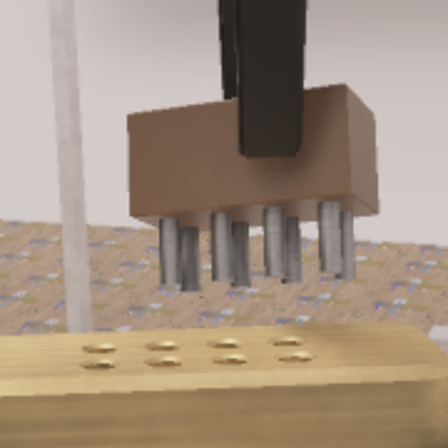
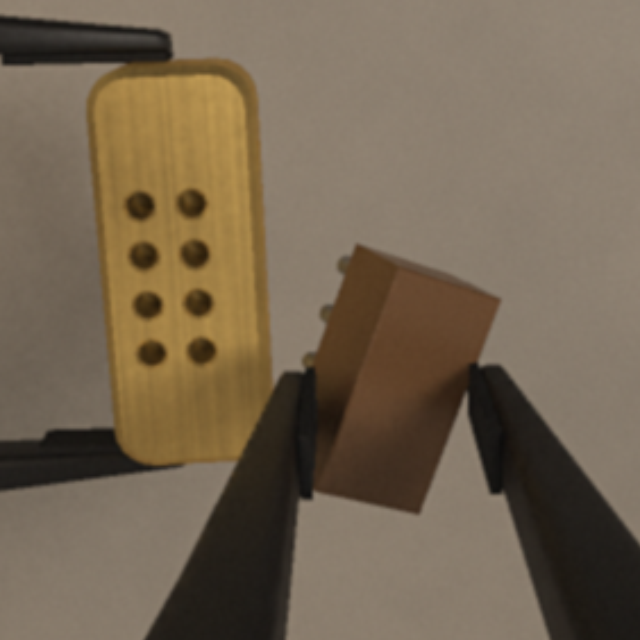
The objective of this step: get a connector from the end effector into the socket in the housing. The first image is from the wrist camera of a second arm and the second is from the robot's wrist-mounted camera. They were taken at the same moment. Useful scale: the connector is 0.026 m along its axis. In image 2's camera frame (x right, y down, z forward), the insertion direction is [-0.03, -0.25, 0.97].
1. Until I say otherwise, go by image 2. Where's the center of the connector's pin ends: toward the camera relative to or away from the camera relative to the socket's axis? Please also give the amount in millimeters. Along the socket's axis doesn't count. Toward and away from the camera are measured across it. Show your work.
Image 2: leading end at (342, 343), socket at (171, 280)
Image 1: leading end at (257, 282), socket at (196, 352)
Let g be the gap along the axis, d the offset away from image 2's camera, and s the offset to the right in image 2
s ≈ 27.9 mm
In image 2 it looks -1.3 mm out along the axis: 0.27 g + 0.92 d - 0.27 s = -1.3
In image 1 it looks 9.9 mm out along the axis: 0.97 g - 0.03 d + 0.25 s = 9.9
Solving: g = 3.2 mm, d = 5.8 mm
Answer: 5.8 mm away

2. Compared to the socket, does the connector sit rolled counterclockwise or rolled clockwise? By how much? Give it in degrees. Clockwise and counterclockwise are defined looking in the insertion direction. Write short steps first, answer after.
Across its leading end, its midline runs from (313, 420) to (370, 265)
Matched to the socket, that would run from (344, 421) to (339, 262)
So it's rolled about 23° clockwise
Answer: 23° clockwise

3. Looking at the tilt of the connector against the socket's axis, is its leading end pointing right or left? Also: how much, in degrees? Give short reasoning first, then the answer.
Leading end at (342, 343)
20 mm back along its center line: (394, 382)
If it were straight, that would be at (347, 385)
The difference has a component of 46.6 px right
At about 7.03 px/mm, that's 46.6 / 7.03 = 6.6 mm
Its tail end leans asin(6.6 / 20) = 19° that way, so its leading end points left
Answer: 19° left

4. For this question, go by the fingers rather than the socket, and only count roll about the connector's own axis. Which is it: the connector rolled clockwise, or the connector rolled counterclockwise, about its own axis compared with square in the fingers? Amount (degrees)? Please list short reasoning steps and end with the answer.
Across its leading end, its midline runs from (313, 420) to (370, 265)
Square in the fingers, that would run from (345, 421) to (339, 262)
So it's rolled about 24° clockwise
Answer: 24° clockwise
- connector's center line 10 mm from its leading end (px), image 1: (255, 215)
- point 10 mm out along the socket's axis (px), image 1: (193, 274)
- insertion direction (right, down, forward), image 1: [0.03, 0.98, 0.21]
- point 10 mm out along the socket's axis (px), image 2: (164, 297)
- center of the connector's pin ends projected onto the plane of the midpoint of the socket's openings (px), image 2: (341, 337)
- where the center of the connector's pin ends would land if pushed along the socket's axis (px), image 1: (258, 305)

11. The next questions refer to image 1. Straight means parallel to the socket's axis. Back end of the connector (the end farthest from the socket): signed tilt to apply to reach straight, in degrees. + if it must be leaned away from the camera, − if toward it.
-19°

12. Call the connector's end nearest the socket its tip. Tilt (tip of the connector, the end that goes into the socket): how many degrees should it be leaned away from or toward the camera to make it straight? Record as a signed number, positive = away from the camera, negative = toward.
19°

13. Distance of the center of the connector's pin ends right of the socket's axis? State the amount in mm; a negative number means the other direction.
8.5
